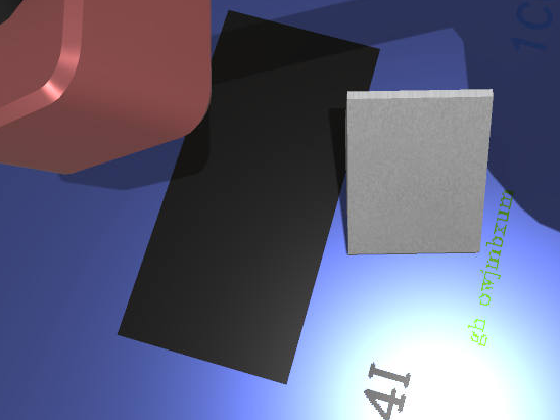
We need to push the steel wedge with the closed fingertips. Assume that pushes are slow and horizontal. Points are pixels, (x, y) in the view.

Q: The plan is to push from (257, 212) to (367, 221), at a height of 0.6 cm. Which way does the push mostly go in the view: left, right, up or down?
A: right

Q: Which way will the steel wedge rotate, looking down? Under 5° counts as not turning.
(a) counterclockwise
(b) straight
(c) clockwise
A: a
